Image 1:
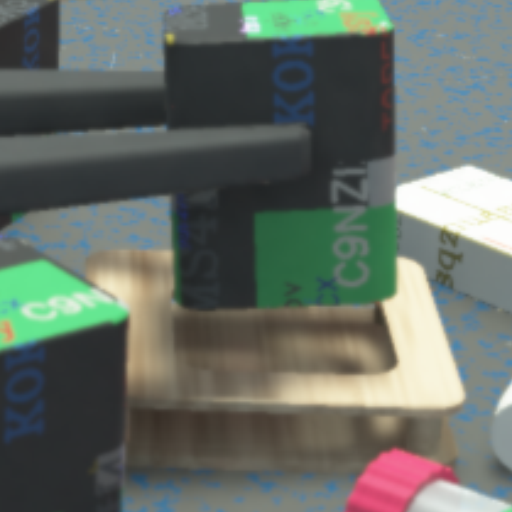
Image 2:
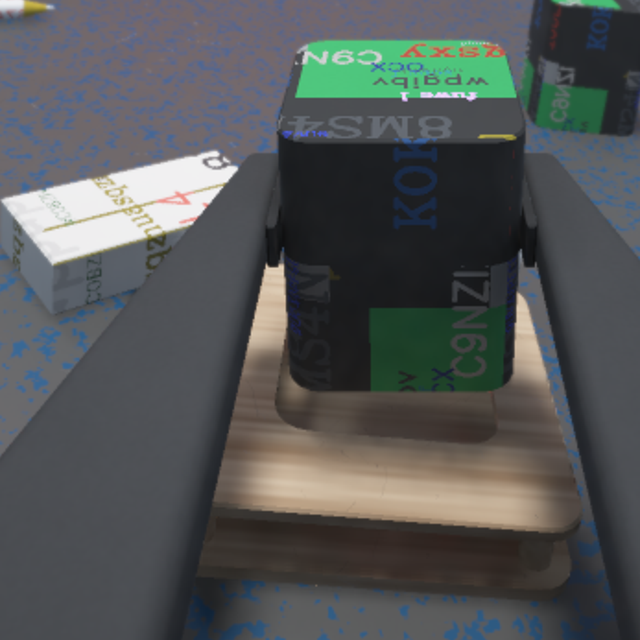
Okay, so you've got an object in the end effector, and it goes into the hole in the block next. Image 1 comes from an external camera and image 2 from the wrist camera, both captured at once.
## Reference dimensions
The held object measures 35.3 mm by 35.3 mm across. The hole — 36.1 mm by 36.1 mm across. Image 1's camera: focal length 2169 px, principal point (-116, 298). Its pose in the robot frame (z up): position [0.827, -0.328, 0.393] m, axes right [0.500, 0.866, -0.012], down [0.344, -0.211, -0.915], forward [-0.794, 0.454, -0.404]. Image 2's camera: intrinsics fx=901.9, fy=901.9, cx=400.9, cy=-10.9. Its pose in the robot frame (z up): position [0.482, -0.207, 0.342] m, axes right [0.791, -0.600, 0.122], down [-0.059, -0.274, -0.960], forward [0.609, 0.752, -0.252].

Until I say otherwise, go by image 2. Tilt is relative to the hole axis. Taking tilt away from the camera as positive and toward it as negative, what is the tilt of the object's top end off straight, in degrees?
-5°
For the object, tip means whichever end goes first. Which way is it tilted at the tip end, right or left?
right
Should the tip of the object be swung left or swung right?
It should be swung left.
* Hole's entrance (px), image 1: (280, 326)
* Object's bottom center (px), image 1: (281, 277)
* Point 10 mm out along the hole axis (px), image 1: (284, 271)
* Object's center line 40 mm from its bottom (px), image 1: (274, 38)
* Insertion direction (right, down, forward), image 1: [0.01, 0.91, 0.40]
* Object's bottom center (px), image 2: (401, 315)
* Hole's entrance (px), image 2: (386, 360)
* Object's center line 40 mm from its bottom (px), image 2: (401, 104)
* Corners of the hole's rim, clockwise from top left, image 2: (291, 290), (477, 307), (503, 446), (270, 427)
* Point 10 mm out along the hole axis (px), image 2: (393, 310)
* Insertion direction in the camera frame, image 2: [-0.12, 0.96, 0.25]
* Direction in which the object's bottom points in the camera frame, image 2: [0.00, 0.94, 0.33]
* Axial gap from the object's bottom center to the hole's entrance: 9 mm
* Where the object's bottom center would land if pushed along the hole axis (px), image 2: (394, 363)
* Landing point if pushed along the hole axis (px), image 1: (278, 329)
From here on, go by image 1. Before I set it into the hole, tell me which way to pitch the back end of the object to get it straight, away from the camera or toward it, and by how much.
Toward the camera by 7°
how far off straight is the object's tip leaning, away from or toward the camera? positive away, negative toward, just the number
-7°
